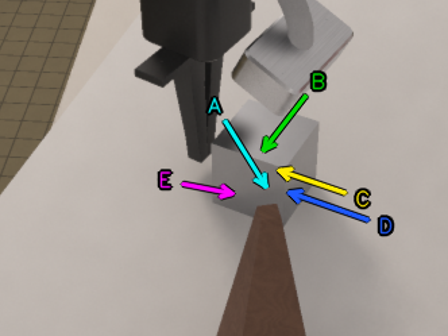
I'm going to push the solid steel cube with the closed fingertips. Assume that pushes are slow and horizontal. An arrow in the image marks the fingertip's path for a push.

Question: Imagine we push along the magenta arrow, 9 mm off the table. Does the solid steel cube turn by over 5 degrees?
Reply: Yes.
